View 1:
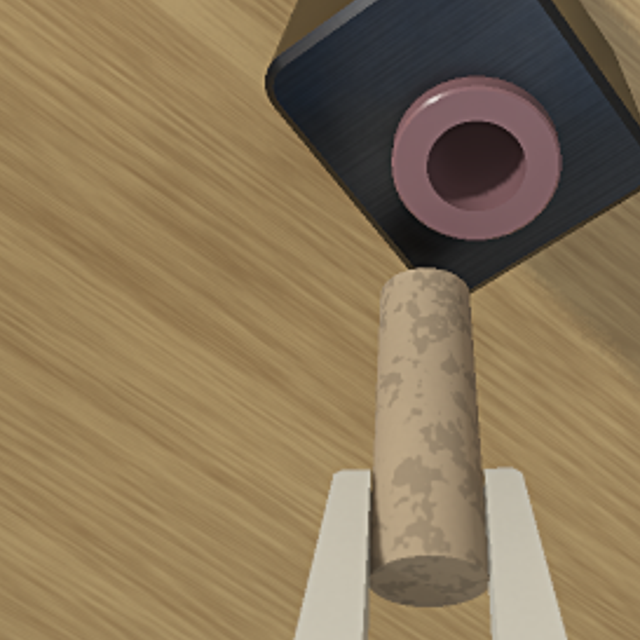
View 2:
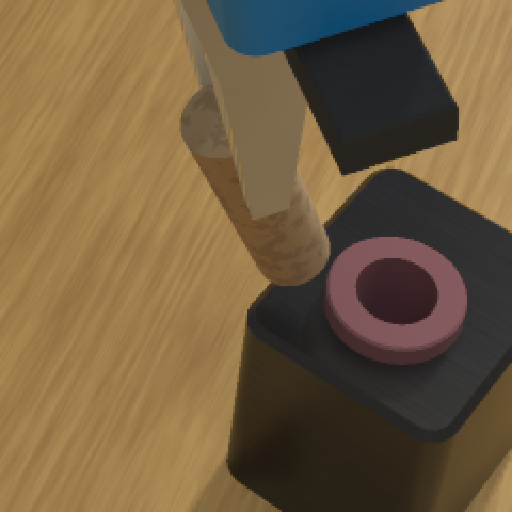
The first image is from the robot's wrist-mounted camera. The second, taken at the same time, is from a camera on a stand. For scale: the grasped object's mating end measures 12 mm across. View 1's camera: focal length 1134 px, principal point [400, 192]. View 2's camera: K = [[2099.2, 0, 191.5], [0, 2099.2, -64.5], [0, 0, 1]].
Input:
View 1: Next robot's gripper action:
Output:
Tilt the grasped object's tail end 22° toward the camera, pivoting on its leading end. Move the grasped object 6.6 mm right and 15.1 mm toward the camera. Then push it straight in.
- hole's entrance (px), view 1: [476, 166]
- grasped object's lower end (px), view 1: [425, 296]
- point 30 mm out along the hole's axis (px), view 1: [482, 287]
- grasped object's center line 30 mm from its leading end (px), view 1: [428, 514]
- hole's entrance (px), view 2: [396, 290]
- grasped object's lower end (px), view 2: [292, 252]
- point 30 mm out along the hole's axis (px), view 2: [425, 160]
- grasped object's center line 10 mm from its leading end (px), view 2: [275, 218]
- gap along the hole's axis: 6.4 mm
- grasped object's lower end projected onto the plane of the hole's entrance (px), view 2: [288, 278]
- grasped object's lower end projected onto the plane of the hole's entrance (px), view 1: [426, 271]

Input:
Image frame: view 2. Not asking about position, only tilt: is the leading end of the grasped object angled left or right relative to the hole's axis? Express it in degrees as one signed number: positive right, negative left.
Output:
18

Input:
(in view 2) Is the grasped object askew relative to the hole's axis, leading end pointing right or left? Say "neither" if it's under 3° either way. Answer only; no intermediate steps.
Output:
right
